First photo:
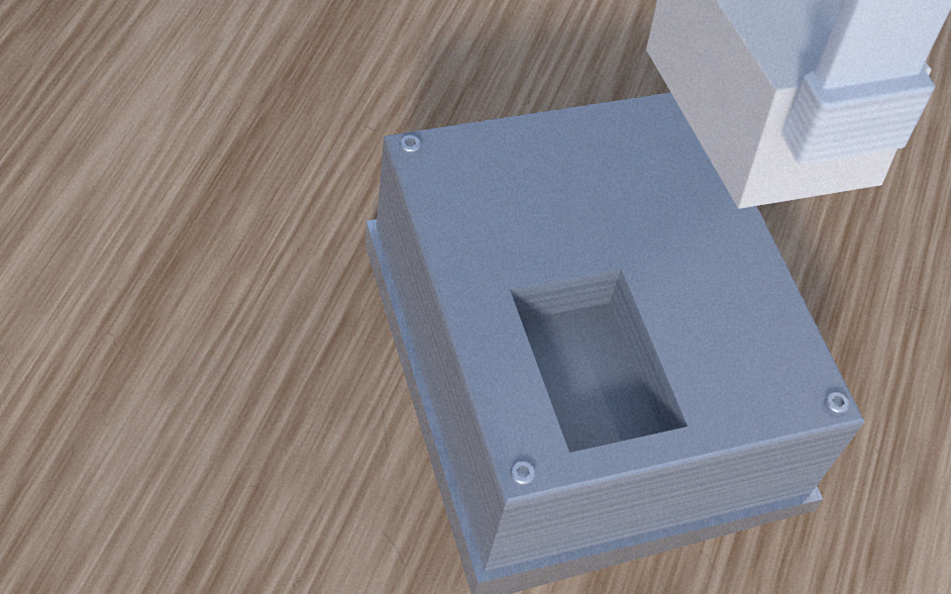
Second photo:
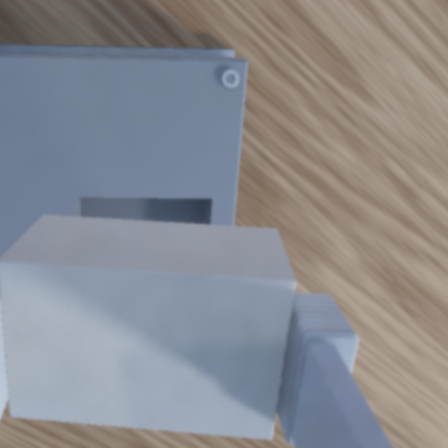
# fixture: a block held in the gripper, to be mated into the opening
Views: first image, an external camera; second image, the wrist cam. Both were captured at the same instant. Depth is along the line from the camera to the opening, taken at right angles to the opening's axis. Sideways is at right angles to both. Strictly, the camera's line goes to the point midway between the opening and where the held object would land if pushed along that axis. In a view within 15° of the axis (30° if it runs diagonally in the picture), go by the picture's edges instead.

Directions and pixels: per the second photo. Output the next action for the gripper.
Tilt the block's rear end 7° to the right, pivoting on its leading end. Shift the block 1.9 mm to the left and 16.0 mm away from the viewer. Then push it straight in.
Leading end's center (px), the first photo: [759, 115]
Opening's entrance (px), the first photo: [596, 356]
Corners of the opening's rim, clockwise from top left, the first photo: [509, 289], [621, 268], [687, 426], [569, 452]
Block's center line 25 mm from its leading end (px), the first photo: [793, 6]
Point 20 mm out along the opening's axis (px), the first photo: [613, 310]
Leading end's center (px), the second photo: [155, 290]
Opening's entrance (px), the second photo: [144, 240]
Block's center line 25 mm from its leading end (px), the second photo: [142, 349]
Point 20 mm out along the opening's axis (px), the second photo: [145, 259]
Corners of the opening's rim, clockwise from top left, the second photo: [76, 197], [212, 198], [206, 279], [79, 279]
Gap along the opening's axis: 82.5 mm
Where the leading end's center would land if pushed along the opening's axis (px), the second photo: [145, 193]
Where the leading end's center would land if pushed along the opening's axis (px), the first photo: [659, 344]
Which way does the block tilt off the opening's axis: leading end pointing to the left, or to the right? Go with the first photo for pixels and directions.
Right
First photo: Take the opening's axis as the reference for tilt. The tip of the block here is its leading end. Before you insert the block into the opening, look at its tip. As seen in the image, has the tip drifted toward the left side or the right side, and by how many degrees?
The right side, 5 degrees
